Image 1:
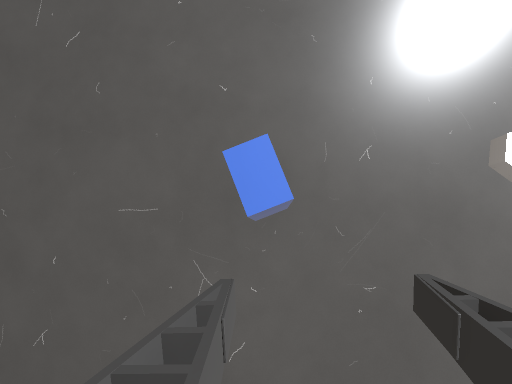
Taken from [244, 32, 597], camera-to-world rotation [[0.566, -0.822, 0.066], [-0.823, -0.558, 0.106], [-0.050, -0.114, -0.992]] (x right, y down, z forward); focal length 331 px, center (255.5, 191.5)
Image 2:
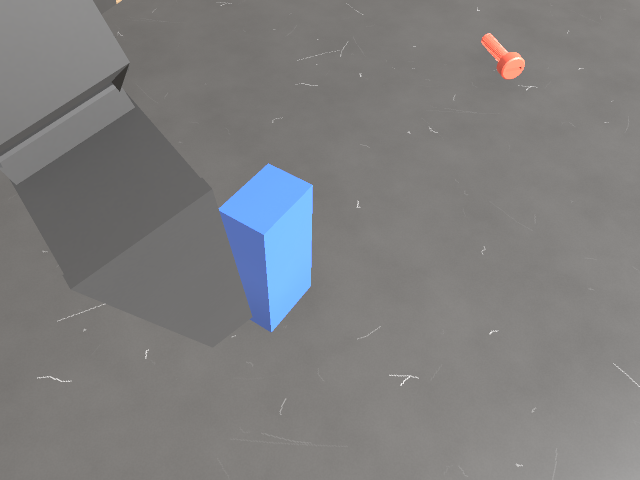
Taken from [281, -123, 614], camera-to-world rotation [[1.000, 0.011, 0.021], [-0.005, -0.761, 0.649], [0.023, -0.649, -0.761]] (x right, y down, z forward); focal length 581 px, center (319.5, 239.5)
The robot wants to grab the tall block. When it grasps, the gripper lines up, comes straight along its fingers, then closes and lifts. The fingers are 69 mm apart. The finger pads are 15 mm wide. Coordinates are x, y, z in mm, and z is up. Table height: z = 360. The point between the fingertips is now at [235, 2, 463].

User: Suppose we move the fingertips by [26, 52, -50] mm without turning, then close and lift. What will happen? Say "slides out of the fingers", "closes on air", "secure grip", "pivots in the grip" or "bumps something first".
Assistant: secure grip

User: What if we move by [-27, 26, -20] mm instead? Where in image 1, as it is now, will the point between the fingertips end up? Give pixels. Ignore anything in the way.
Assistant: [235, 302]
